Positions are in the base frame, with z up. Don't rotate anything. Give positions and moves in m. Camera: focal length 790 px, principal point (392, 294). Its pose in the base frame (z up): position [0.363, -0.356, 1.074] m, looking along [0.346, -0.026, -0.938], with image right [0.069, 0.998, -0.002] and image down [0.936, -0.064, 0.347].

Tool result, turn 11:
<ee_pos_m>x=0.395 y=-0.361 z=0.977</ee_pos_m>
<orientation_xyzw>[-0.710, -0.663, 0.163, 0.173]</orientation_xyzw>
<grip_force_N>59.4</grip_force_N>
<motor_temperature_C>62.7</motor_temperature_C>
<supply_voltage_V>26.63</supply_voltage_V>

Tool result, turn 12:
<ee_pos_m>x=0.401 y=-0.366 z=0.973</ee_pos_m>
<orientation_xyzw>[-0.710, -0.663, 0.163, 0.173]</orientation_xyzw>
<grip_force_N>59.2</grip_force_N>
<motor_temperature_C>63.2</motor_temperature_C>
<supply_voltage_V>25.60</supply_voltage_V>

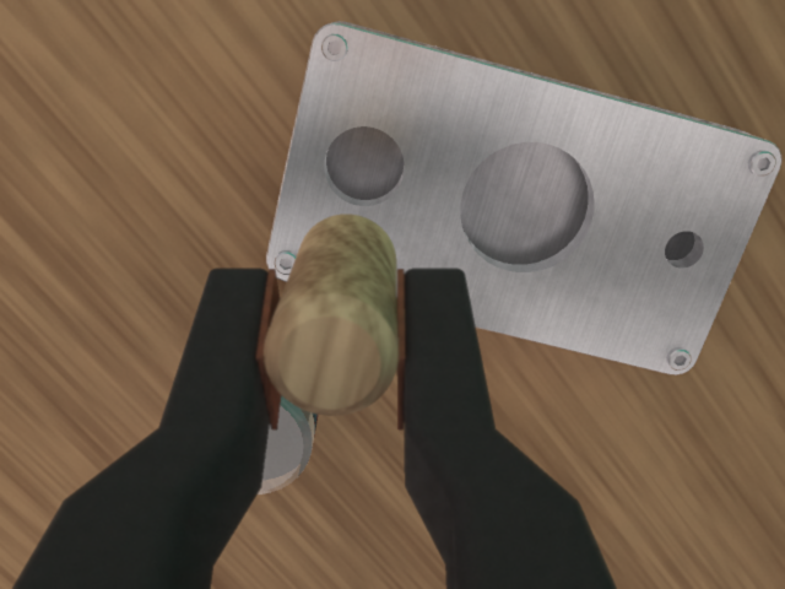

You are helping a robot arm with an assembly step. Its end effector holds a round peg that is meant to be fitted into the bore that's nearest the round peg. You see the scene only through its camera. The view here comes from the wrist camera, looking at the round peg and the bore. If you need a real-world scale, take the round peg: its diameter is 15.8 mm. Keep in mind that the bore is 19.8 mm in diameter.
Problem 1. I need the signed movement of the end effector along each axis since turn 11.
x=0.006 y=-0.005 z=-0.004

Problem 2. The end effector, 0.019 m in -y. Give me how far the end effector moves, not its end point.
x=0.000 y=-0.019 z=0.000

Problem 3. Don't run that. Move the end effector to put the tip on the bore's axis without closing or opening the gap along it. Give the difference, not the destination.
x=-0.001 y=0.000 z=0.000
